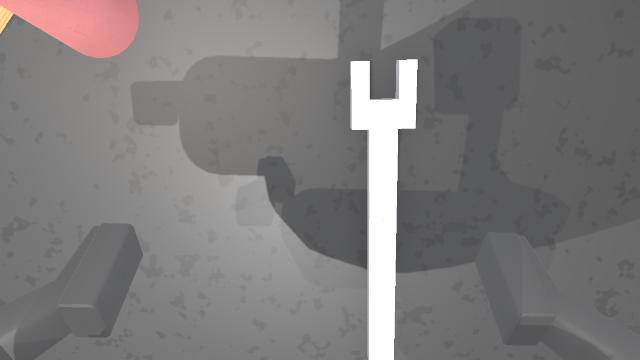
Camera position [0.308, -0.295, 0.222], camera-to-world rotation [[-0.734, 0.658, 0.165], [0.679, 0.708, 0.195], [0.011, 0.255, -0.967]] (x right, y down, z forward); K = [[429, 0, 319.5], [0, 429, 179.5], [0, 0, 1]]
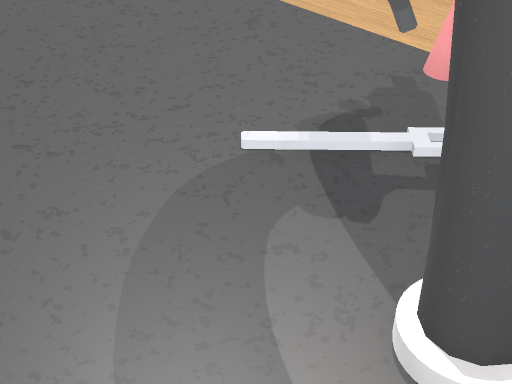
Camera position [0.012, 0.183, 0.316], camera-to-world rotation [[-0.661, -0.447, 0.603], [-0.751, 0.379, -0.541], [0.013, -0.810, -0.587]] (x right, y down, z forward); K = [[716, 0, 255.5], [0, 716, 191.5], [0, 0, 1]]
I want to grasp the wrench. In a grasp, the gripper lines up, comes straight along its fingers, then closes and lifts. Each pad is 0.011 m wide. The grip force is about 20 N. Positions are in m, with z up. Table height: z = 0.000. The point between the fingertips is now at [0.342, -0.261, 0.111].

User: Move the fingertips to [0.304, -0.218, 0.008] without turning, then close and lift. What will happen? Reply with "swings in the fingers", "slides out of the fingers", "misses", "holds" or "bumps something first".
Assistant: holds

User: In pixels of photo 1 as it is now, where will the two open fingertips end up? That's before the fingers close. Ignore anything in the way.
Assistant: [330, 170] and [514, 175]

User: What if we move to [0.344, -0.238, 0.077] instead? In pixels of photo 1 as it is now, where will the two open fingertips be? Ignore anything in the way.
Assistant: [219, 251] and [478, 257]

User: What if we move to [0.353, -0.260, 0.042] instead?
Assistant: [186, 196] and [403, 201]
